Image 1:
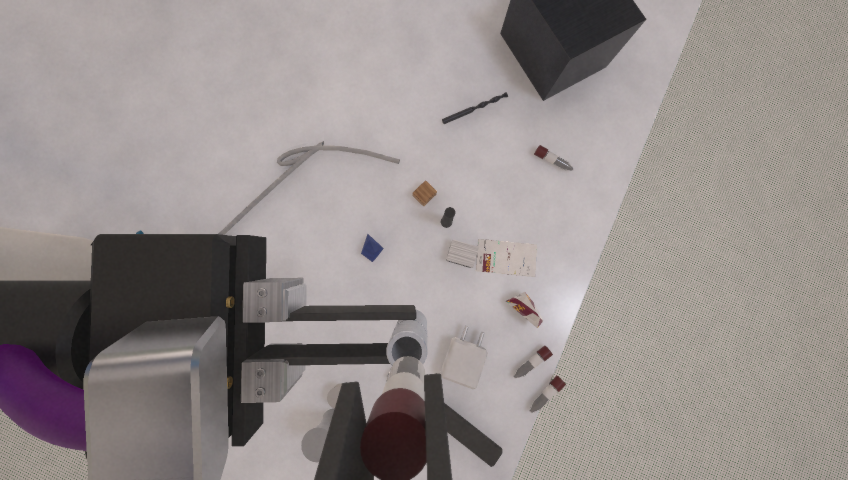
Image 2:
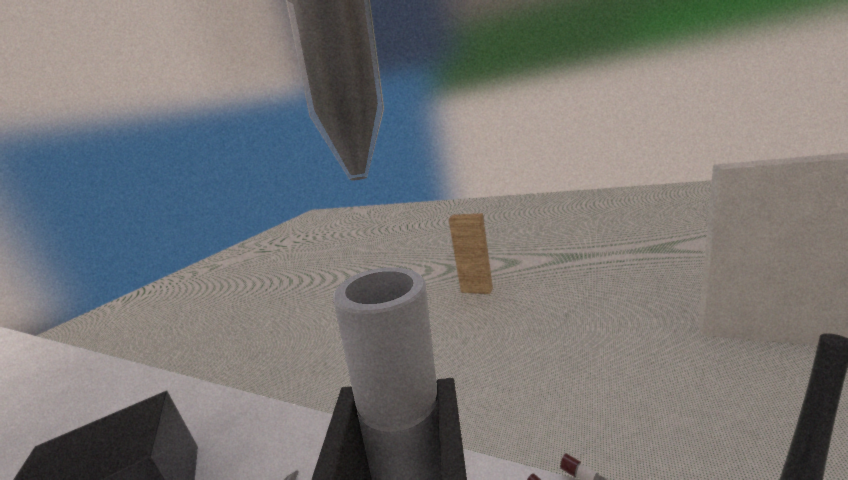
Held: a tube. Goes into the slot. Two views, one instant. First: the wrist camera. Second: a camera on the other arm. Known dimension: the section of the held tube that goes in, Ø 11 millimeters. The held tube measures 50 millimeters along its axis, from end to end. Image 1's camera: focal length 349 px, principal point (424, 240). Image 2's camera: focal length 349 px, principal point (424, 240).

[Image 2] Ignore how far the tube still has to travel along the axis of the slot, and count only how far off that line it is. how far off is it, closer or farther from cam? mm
farther, 2.0 mm
